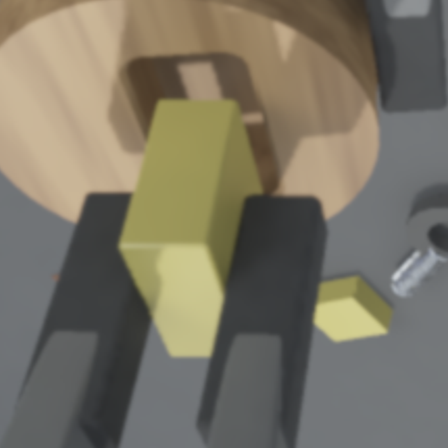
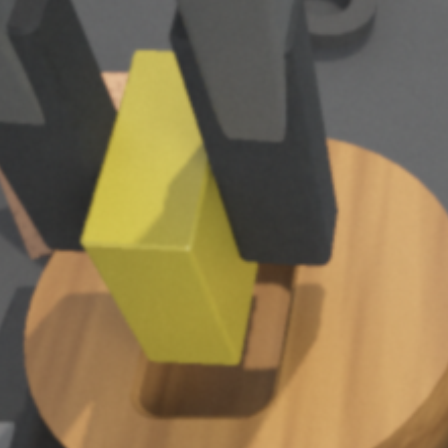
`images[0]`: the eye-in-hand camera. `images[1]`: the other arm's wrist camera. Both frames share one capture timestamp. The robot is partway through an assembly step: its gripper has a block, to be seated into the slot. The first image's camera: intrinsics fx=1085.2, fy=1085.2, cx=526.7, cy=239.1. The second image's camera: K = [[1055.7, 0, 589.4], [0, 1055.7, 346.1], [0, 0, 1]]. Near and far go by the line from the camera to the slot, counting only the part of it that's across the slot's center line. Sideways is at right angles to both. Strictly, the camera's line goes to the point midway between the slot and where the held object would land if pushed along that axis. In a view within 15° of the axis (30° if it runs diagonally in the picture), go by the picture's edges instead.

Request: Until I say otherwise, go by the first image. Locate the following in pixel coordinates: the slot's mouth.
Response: [208, 136]

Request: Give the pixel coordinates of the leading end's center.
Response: [218, 162]

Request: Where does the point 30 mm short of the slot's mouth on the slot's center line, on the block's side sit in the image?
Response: [192, 324]

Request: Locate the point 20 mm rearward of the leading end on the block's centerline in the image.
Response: [192, 281]

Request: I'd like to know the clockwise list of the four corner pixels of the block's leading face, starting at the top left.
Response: [157, 98], [237, 98], [270, 218], [200, 218]

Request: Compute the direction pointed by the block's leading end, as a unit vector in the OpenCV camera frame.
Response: [-0.01, -0.80, 0.60]

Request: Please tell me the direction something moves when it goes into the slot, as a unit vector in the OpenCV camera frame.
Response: [-0.10, -0.82, 0.57]

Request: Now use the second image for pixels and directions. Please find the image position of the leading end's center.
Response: [212, 272]

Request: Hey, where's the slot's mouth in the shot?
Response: [223, 302]

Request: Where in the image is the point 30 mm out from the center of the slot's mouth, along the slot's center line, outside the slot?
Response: [130, 129]

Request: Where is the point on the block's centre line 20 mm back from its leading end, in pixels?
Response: [170, 166]

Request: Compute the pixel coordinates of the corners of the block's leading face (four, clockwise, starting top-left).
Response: [188, 186], [272, 190], [239, 366], [147, 362]

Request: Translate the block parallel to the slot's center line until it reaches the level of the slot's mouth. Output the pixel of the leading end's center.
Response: [219, 284]

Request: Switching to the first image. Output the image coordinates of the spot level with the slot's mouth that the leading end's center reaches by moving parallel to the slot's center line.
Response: [219, 148]

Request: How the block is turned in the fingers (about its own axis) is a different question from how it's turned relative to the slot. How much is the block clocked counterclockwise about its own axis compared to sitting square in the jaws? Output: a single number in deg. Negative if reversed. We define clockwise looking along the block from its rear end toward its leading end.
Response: 0

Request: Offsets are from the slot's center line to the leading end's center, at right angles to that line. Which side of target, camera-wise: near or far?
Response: Far.

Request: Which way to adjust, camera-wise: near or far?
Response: Near.

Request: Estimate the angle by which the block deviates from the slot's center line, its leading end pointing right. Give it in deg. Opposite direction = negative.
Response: +6

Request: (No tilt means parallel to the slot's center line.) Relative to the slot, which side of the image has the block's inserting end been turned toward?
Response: Right

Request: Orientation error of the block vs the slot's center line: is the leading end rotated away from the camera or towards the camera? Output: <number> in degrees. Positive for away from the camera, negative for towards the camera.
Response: +1

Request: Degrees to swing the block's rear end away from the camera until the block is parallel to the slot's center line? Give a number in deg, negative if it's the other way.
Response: +1

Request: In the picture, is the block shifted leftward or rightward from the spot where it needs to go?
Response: It's shifted rightward.

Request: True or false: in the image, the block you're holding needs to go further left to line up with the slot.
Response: True

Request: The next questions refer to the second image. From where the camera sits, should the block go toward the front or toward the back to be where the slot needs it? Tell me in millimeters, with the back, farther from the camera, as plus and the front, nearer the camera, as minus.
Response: -2.7 mm

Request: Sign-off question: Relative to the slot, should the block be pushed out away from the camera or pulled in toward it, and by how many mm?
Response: In toward the camera, 2.7 mm

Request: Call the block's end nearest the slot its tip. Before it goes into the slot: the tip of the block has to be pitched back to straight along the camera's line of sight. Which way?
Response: Toward the lens
